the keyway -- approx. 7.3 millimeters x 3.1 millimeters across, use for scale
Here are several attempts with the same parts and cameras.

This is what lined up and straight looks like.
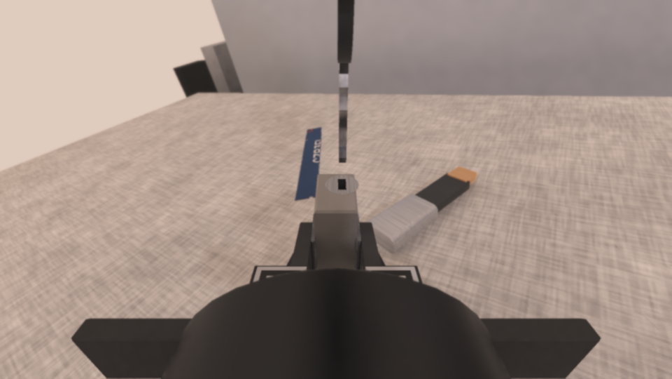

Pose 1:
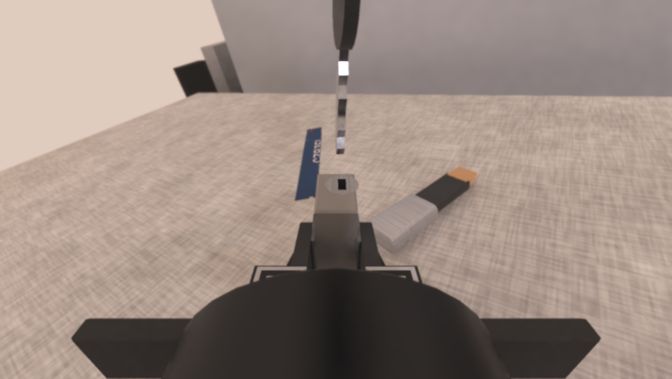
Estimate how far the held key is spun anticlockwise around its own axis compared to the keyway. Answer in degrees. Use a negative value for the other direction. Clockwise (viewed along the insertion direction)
7

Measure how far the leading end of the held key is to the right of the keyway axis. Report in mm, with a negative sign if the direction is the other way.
-1
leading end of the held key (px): [339, 152]

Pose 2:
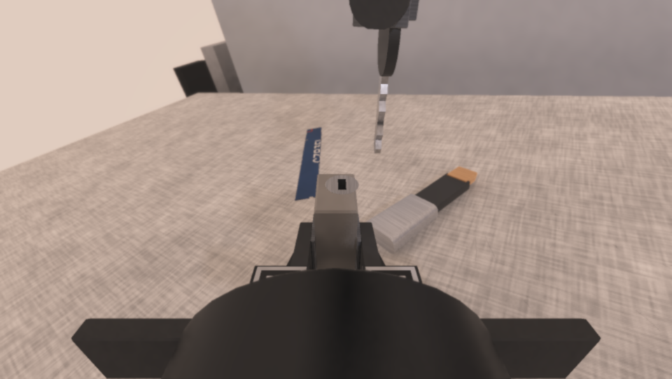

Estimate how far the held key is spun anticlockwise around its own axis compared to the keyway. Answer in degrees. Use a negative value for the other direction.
0

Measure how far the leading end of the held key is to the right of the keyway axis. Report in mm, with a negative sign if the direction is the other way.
14
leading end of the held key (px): [377, 152]

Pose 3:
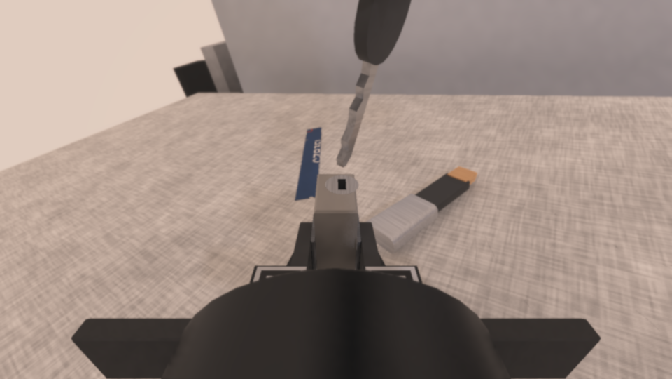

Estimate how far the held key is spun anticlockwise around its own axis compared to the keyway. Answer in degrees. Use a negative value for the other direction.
-29

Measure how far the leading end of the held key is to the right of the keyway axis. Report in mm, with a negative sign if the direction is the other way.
0
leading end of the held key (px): [341, 165]

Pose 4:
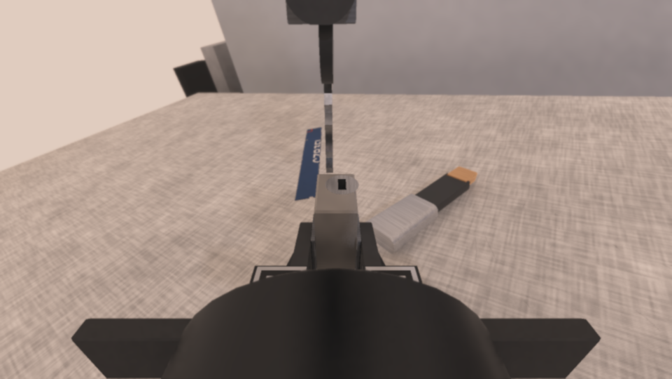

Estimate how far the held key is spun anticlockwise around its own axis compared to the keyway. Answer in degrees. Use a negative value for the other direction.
0

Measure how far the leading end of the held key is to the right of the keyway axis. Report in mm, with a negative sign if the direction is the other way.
-5
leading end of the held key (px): [329, 171]

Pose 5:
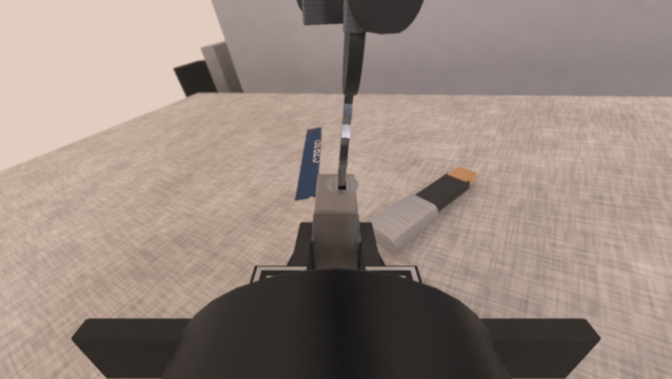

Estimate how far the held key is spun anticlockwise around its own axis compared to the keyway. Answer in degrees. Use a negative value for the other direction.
1

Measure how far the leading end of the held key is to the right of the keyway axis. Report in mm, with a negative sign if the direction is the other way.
0
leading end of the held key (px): [341, 184]

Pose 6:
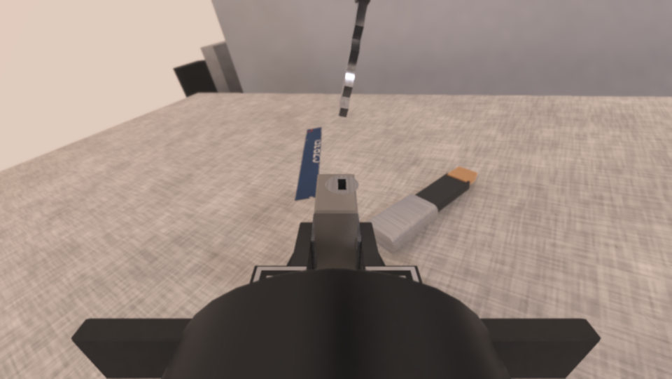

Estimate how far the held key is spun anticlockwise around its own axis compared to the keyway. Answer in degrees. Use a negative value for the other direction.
2

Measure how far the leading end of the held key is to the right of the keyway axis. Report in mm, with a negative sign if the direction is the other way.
0
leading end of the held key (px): [342, 116]

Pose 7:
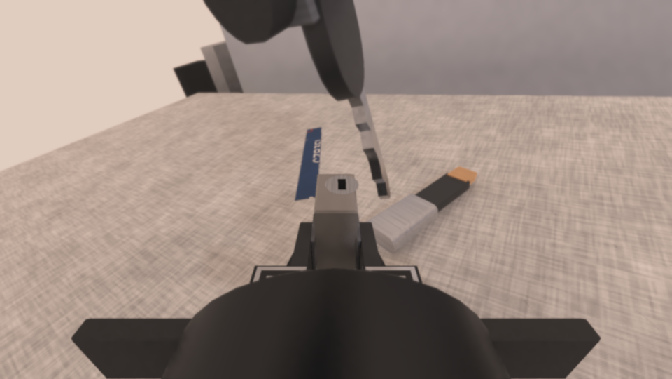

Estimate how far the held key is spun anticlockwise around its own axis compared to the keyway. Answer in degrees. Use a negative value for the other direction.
-11

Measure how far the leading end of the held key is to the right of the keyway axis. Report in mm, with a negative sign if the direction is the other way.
15
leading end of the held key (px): [385, 196]
